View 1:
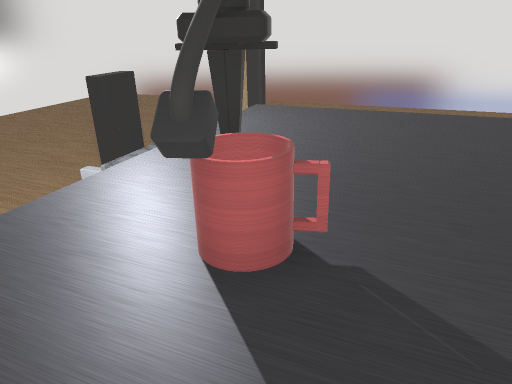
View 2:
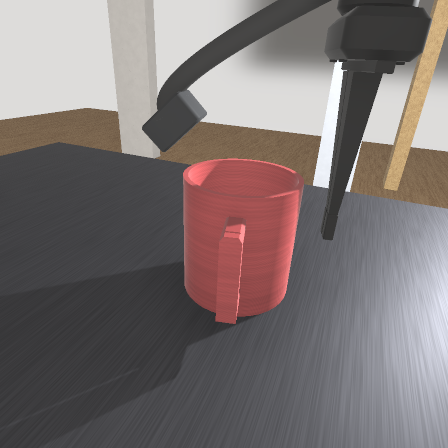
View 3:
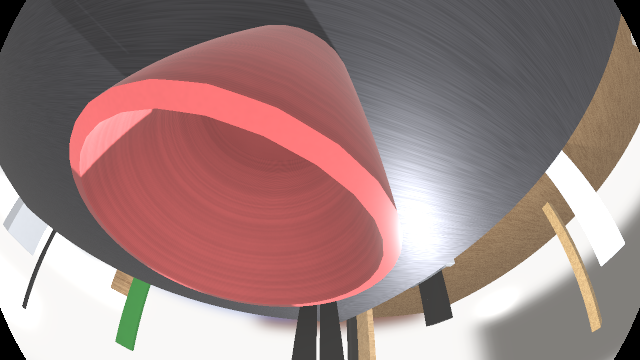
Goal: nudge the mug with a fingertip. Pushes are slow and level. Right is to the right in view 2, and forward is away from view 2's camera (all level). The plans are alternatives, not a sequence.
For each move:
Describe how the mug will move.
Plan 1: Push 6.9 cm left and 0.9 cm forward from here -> It slides, and turns counterclockwise by about 30° (seen from above).
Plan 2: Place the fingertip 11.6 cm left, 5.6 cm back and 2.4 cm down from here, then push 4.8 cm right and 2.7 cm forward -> It slides, and turns counterclockwise by about 10° (seen from above).
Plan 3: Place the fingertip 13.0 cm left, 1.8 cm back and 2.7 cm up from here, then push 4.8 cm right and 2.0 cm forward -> It slides, and turns clockwise by about 25° (seen from above).
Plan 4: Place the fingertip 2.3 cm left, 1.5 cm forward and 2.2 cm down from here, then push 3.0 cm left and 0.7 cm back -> It slides, and turns counterclockwise by about 15° (seen from above).
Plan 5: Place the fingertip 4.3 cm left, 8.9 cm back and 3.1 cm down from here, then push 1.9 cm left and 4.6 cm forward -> It slides along with almost no turn.
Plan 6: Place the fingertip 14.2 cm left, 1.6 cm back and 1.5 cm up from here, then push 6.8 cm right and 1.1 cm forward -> It slides, and turns clockwise by about 20° (seen from above).
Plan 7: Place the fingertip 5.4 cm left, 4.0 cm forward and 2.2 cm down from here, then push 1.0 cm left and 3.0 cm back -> It slides along with almost no turn.
